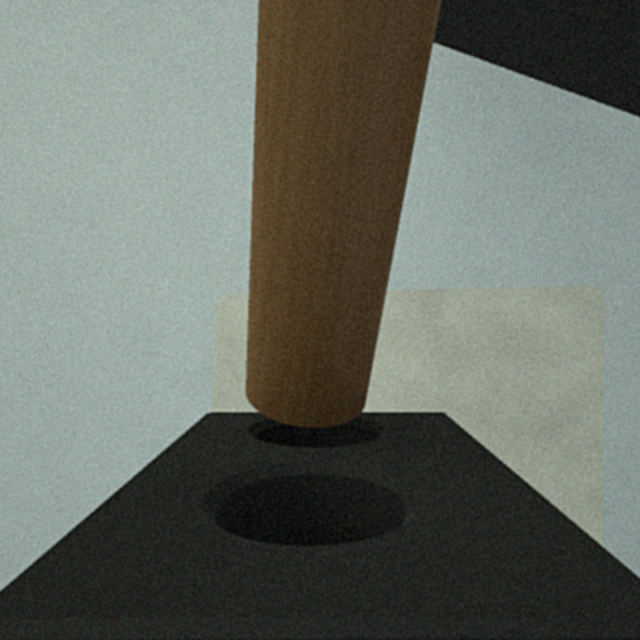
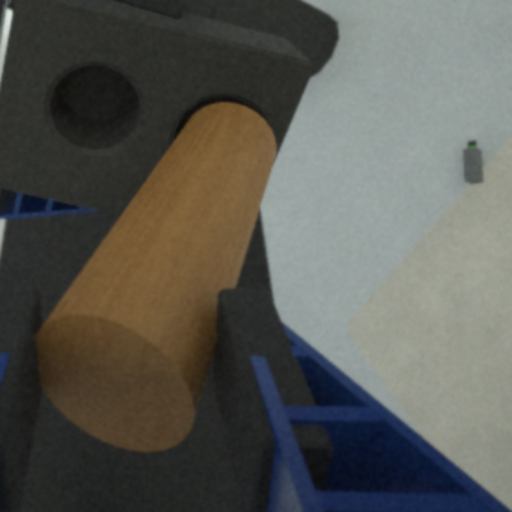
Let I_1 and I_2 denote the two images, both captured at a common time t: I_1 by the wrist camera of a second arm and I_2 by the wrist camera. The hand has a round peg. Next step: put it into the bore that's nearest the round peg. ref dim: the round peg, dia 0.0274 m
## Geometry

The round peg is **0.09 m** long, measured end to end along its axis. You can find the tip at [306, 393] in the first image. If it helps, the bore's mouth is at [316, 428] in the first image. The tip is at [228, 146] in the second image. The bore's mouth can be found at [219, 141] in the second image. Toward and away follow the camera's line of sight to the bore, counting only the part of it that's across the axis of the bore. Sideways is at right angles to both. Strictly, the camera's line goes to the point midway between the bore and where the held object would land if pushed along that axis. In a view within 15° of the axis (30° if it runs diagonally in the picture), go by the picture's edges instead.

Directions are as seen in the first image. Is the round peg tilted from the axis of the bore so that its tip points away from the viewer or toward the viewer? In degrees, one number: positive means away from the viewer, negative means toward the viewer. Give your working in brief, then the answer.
If it were straight, the round peg would be seen about 80° from end-on
It's seen about 60° from end-on
Its back end leans 80 - 60 = 20° toward the viewer, so its tip points away from the viewer
=> +20
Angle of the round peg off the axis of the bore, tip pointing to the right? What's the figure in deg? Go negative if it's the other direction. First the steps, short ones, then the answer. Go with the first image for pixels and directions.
Tip at [306, 393]
50 mm back along its center line: [333, 145]
If it were straight, that would be at [304, 156]
The difference has a component of 27.7 px to the right
At about 5.24 px/mm, that's 27.7 / 5.24 = 5.3 mm
Its back end leans asin(5.3 / 50) = 6° that way, so its tip points to the left
=> -6
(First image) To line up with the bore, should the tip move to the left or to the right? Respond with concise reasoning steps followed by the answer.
Tip at [306, 393], bore at [316, 428]
Gap along the axis ≈ 8.2 mm
Pushed straight in, it lands at [306, 428]
Its miss has a component of 9.9 px to the left
Scale that way ≈ 4.35 px/mm
Offset = 9.9 / 4.35 = 2.3 mm
=> Right
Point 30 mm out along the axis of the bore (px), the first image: [315, 294]
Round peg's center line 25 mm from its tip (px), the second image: [207, 186]
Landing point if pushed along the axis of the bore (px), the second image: [223, 134]
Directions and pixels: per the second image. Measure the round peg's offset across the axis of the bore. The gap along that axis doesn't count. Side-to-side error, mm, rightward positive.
1.7 mm
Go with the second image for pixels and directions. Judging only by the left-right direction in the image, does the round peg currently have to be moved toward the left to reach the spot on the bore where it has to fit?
Yes
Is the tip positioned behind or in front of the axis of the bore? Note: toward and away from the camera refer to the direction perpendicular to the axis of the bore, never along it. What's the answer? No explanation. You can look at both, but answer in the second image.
In front
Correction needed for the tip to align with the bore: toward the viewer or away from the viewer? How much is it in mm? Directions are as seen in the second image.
1.6 mm away
